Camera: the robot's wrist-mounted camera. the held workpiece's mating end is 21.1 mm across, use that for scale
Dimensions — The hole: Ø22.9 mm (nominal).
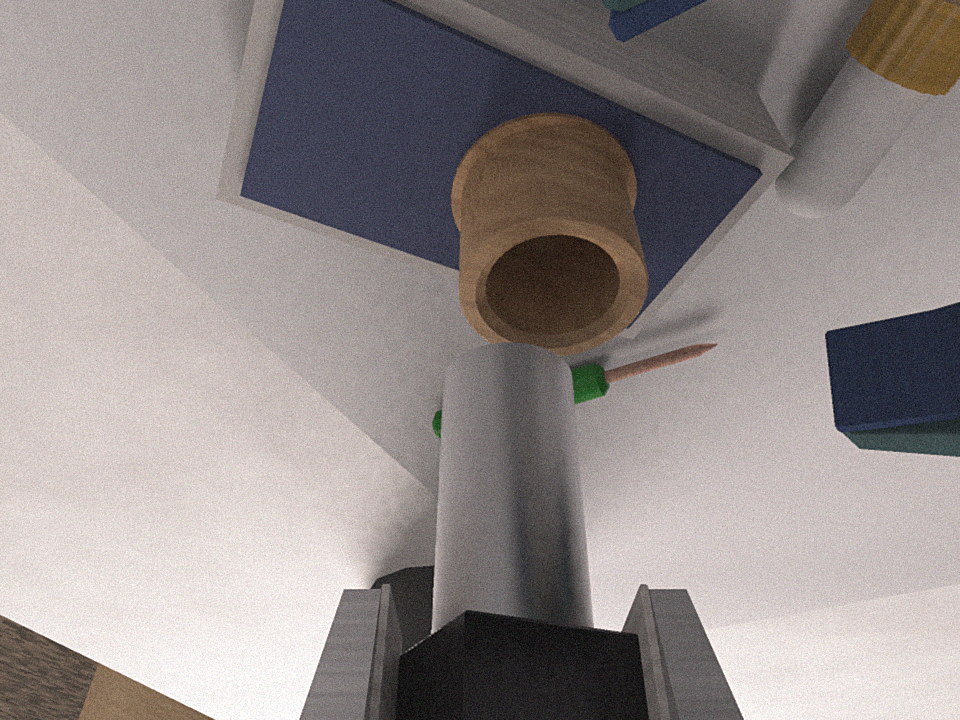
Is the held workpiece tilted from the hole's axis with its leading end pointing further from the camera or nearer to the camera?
Nearer

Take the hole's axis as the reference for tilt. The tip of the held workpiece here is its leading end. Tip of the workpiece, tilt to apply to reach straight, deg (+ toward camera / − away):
-5.6°

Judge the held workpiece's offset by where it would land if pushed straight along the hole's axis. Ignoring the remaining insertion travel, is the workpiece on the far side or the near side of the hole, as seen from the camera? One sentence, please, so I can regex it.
It is on the far side.

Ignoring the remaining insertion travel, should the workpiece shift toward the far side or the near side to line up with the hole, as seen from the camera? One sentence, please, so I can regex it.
It should shift toward the near side.

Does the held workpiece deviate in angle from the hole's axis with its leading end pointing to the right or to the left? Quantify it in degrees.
Right, 1.0°

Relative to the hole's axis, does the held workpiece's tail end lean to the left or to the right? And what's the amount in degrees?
Left, 1.0°

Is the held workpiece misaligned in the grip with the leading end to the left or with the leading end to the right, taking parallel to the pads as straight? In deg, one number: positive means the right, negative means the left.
0.4
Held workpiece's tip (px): [507, 381]
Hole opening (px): [553, 295]
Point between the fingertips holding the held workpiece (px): [512, 612]
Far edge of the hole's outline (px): [554, 341]
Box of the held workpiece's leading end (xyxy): [443, 342, 571, 415]
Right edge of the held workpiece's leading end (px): [572, 378]
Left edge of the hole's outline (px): [485, 300]
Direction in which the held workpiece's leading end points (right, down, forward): [0.01, -0.80, 0.59]
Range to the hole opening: 11.7 cm
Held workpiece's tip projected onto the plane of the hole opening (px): [505, 326]
